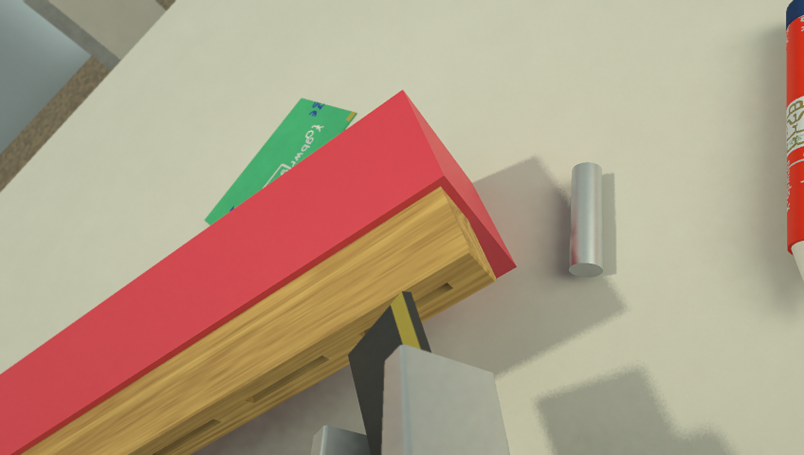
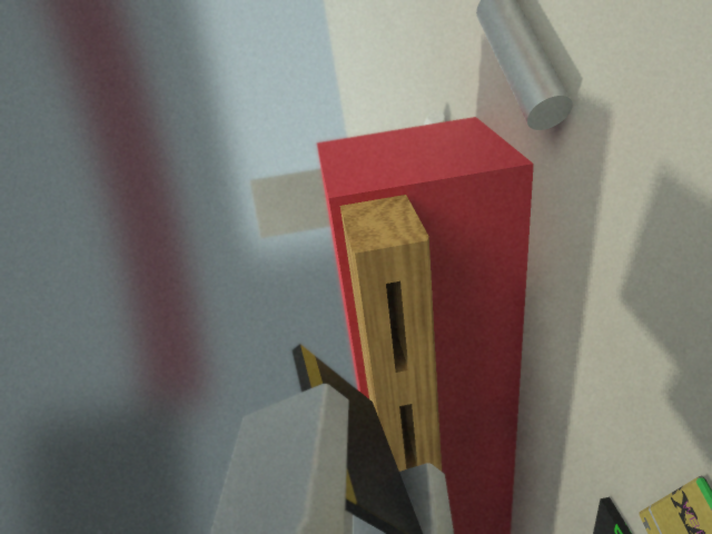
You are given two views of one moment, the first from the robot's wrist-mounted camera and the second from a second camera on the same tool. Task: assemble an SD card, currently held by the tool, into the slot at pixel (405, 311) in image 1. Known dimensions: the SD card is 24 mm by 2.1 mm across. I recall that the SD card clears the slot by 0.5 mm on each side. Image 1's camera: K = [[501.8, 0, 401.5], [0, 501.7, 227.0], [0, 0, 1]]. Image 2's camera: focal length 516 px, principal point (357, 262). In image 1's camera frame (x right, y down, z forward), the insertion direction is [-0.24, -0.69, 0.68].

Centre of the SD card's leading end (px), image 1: (377, 324)
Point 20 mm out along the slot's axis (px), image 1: (428, 389)
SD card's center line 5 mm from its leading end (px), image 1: (383, 347)
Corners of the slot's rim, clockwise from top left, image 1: (358, 334), (447, 282), (453, 288), (365, 338)
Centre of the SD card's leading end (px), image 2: (334, 376)
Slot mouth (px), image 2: (397, 329)
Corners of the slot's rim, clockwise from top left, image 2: (385, 283), (400, 280), (408, 370), (395, 372)
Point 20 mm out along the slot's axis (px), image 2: (419, 396)
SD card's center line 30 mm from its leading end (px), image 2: (377, 512)
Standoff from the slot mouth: 10 mm
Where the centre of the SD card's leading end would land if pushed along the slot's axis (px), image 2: (329, 343)
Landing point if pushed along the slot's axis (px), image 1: (367, 285)

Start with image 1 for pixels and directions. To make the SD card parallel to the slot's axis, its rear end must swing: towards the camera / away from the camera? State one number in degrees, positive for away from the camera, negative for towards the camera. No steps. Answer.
-7

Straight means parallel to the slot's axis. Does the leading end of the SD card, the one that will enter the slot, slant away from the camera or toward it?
toward

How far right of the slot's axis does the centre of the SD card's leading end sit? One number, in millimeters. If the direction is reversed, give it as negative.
-7

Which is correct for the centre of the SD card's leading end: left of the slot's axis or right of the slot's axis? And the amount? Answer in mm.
Left, 7 mm

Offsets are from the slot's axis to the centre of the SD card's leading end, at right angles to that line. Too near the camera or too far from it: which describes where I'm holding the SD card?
Too near the camera.

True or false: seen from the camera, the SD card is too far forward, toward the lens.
True

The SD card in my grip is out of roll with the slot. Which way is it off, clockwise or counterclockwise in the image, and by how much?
Counterclockwise, by 30°.

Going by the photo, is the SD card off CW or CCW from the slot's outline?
It's off 30° CCW.

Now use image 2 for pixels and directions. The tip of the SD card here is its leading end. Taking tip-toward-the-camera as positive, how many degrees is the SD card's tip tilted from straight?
2 degrees

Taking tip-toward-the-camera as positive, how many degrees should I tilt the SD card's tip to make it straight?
-2 degrees

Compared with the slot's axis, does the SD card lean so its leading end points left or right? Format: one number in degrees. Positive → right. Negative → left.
-7

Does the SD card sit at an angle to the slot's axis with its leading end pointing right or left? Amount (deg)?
Left, 7 deg
